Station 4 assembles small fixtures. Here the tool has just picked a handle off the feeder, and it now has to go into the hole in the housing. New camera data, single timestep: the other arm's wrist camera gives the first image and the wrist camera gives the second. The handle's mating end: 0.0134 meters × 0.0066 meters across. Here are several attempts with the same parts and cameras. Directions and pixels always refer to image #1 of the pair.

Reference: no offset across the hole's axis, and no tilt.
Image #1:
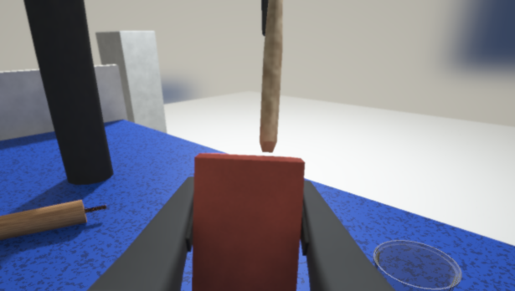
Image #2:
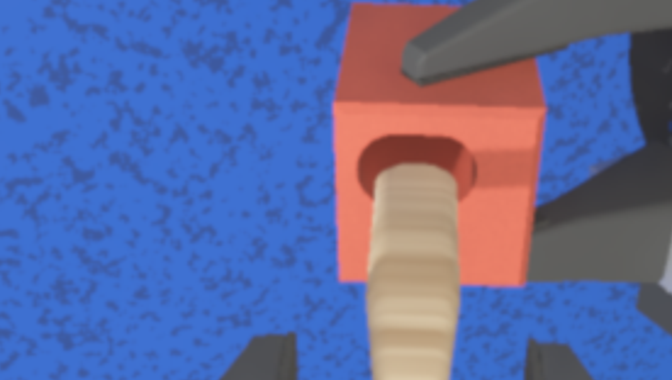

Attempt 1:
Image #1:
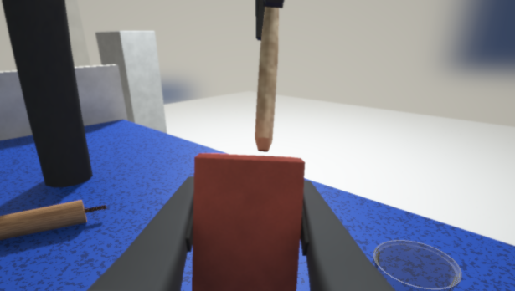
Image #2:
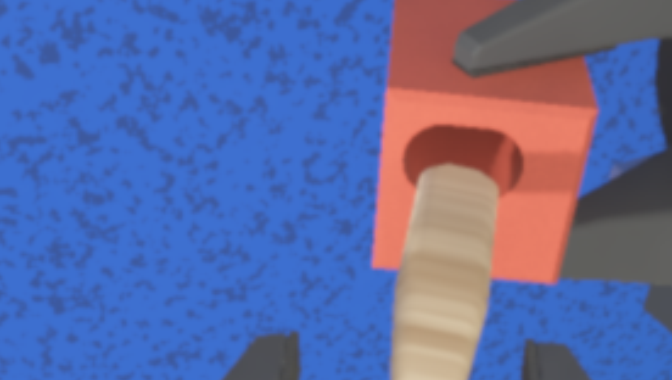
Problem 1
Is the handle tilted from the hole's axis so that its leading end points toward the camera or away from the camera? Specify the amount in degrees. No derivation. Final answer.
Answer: 6° toward

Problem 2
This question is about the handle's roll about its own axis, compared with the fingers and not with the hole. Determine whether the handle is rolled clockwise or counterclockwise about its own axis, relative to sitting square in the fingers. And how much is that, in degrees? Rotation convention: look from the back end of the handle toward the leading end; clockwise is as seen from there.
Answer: 8° clockwise

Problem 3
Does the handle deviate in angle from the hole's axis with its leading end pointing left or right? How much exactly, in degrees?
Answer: 1° left

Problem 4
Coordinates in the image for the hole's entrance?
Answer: [267, 155]

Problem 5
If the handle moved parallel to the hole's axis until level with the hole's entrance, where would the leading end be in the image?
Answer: [262, 155]

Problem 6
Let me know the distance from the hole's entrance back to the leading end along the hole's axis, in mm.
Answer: 1.7

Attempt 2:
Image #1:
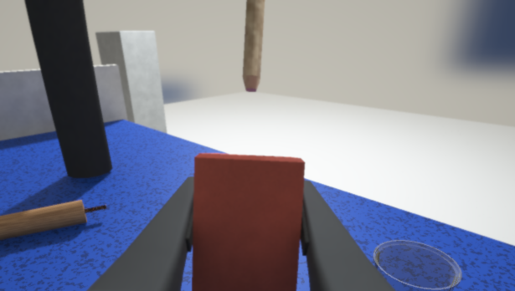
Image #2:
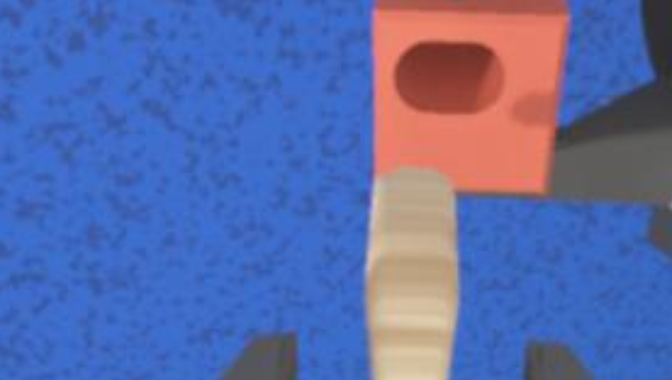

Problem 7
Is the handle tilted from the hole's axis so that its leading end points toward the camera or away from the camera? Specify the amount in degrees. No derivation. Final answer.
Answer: 0°

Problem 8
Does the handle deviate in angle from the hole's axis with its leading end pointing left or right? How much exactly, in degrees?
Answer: 1° left

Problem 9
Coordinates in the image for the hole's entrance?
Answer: [267, 155]

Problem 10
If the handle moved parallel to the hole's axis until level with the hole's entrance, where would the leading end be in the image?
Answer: [248, 154]

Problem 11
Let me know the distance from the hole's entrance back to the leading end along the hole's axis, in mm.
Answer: 24.5

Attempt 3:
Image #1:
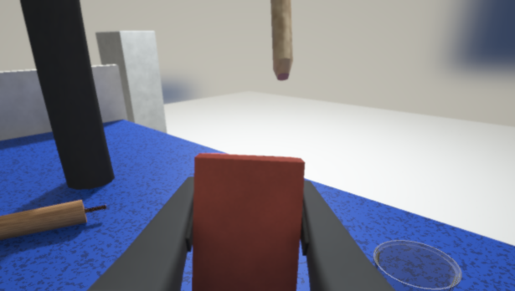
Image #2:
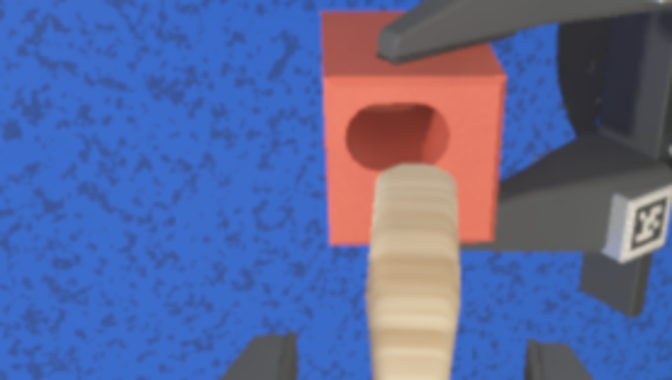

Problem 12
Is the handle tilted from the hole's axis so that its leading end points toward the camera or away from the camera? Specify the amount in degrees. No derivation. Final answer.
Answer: 6° toward

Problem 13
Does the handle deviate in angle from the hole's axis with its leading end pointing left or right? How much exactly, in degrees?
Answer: 5° right

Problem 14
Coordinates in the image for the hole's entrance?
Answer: [267, 155]

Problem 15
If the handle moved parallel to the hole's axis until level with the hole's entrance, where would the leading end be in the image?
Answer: [278, 156]

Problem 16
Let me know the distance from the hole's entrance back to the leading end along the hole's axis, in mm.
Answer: 28.3
